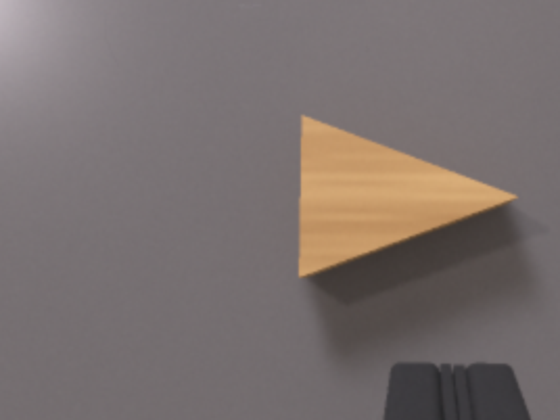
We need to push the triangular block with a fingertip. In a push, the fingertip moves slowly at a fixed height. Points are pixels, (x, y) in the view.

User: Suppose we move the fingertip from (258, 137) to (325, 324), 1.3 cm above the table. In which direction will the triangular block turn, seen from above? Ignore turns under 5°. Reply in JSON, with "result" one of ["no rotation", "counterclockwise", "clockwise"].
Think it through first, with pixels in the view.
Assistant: In the view, it goes mostly down.
The center of mass is at (373, 199).
The push's line passes left of the center of mass.
Pushing down, left of the center of mass, turns it counterclockwise.
Answer: {"result": "counterclockwise"}
